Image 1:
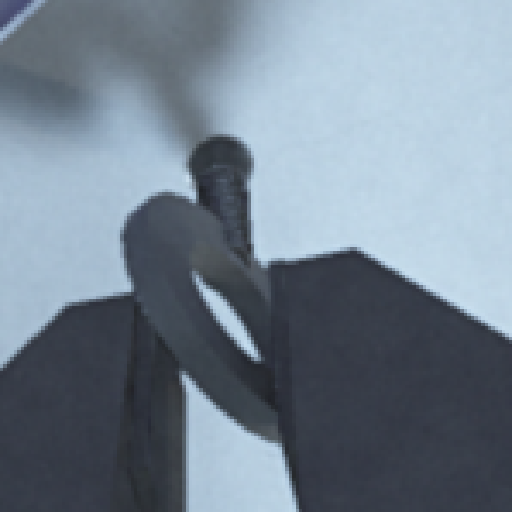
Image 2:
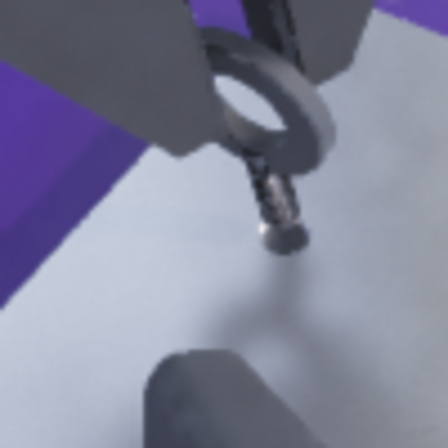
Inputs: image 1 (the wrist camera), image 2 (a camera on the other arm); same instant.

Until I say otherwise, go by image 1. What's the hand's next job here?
Tilt the held bolt's rear end 8.1 degrees right, pivoting on its tip. Then guide it straight in.
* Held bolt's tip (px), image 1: [222, 187]
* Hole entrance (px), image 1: [219, 166]
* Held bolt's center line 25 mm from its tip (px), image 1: [228, 383]
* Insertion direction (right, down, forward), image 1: [-0.15, -0.42, 0.90]
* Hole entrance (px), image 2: [284, 235]
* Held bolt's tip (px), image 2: [281, 215]
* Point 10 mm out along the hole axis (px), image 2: [279, 167]
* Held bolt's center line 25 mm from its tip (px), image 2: [231, 50]
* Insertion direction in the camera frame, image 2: [0.18, 0.73, 0.66]
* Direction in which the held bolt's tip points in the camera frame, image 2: [0.31, 0.67, 0.67]
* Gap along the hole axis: 3.2 mm
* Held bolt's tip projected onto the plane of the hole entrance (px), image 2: [283, 236]
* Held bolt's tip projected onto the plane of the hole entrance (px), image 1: [216, 169]
